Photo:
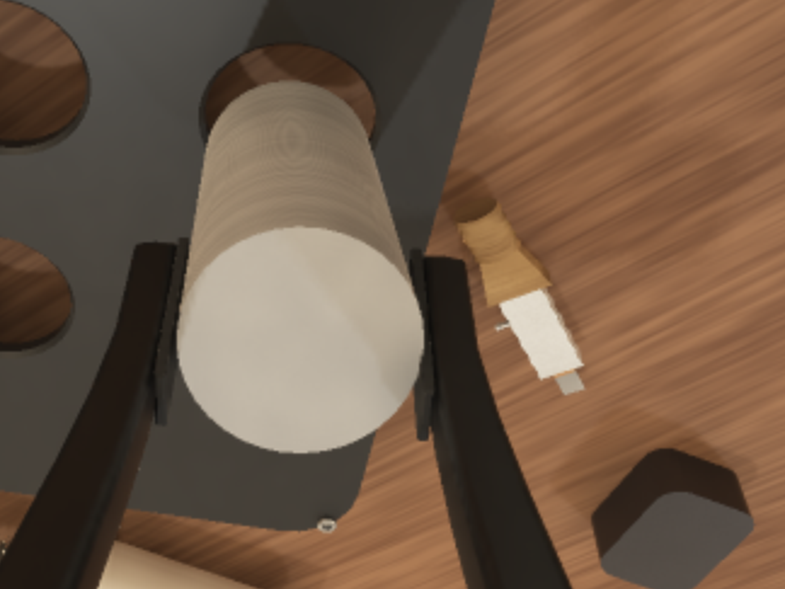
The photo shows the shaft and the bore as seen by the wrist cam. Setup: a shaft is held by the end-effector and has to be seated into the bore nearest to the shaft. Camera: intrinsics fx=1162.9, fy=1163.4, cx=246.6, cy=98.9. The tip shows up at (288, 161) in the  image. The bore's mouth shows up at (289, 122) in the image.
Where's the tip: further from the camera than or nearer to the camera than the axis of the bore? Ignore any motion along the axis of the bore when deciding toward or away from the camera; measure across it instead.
further

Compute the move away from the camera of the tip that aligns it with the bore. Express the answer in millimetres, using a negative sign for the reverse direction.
-2

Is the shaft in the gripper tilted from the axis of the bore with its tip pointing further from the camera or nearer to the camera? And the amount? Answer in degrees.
further, 17 degrees

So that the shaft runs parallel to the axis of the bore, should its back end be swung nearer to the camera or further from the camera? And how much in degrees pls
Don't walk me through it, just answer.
further, 17 degrees
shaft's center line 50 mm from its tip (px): (295, 273)
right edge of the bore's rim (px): (375, 128)
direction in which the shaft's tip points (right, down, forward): [0.01, -0.25, 0.97]
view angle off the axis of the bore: 33 degrees
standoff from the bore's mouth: 10 mm
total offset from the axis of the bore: 2 mm
